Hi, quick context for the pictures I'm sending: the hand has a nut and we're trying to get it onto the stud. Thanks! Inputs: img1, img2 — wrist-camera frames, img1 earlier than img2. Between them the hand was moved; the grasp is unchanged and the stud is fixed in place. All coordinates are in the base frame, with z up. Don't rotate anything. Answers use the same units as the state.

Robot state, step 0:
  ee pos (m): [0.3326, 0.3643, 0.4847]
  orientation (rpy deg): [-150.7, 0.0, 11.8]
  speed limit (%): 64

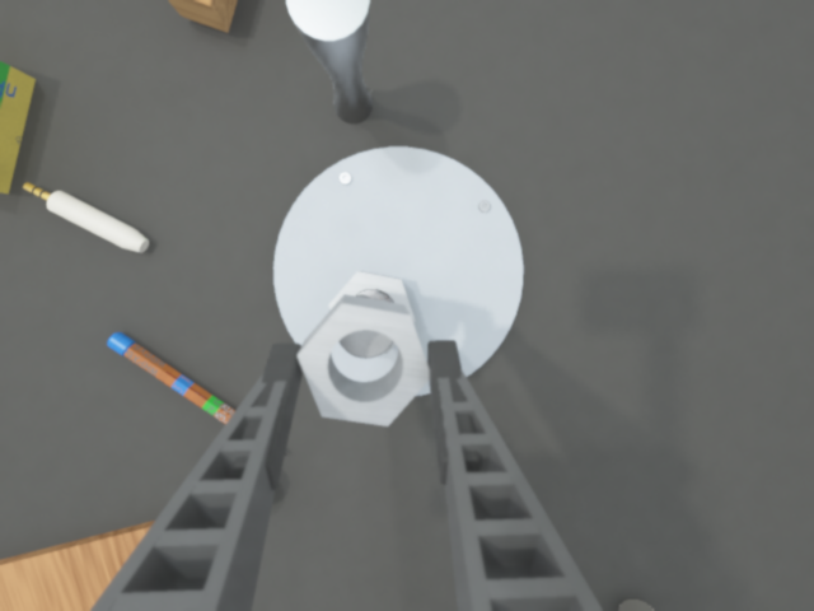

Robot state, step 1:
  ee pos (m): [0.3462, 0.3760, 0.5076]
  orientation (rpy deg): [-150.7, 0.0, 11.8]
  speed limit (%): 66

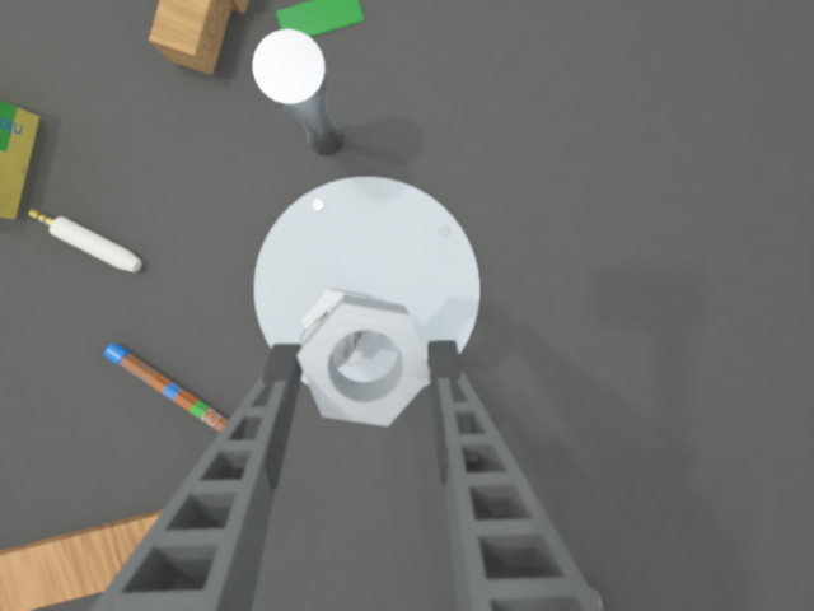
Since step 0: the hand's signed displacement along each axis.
[0.0136, 0.0117, 0.0229]
